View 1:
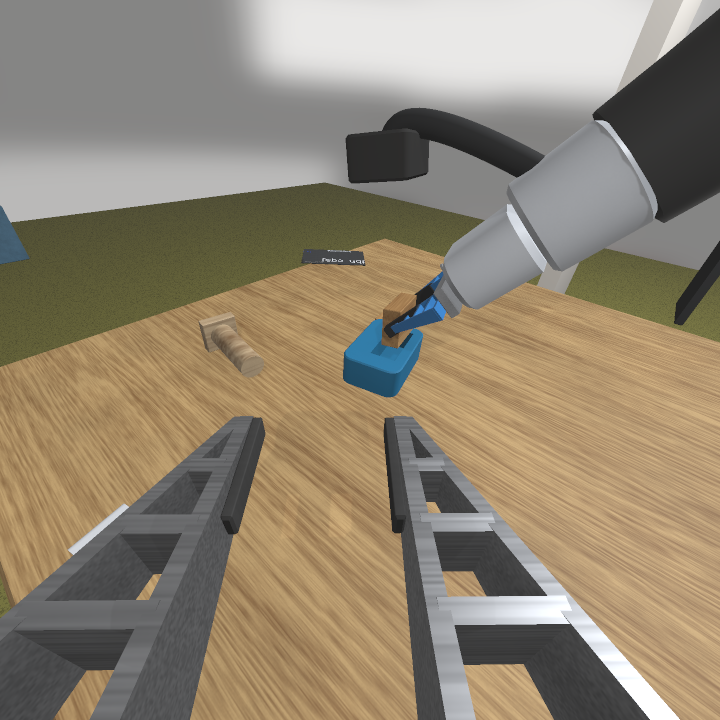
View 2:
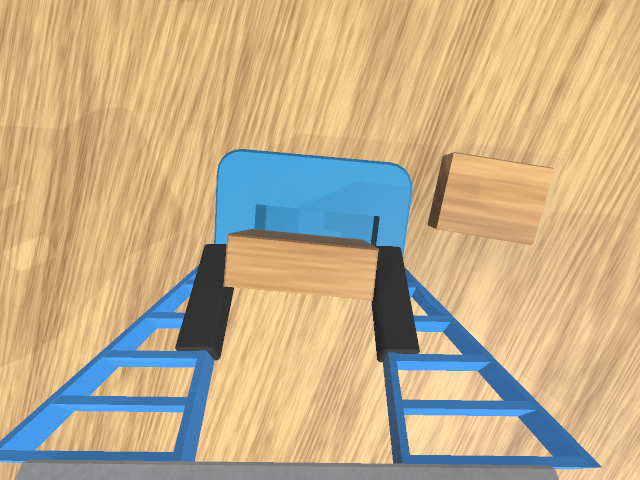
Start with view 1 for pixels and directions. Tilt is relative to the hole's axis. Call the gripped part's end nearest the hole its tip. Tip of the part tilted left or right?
Right
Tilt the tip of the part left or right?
Left
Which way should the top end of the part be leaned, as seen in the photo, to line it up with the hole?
Right
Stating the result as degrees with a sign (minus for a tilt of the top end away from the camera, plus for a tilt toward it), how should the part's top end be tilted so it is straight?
+5°
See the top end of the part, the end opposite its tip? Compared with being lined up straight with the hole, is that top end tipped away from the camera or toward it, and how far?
Away from the camera, 5 degrees.
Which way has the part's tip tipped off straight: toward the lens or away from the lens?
Toward the lens, by 5°.
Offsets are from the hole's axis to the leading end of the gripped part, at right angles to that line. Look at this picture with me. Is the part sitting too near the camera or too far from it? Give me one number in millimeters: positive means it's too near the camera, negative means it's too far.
+3.0 mm
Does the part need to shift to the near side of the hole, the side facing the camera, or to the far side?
far
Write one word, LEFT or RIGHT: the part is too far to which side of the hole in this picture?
RIGHT
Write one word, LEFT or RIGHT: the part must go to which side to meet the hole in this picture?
LEFT
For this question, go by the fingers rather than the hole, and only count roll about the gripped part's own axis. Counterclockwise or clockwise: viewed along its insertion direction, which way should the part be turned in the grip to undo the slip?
It should be turned counterclockwise in the grip.
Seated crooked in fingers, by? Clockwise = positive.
+5°
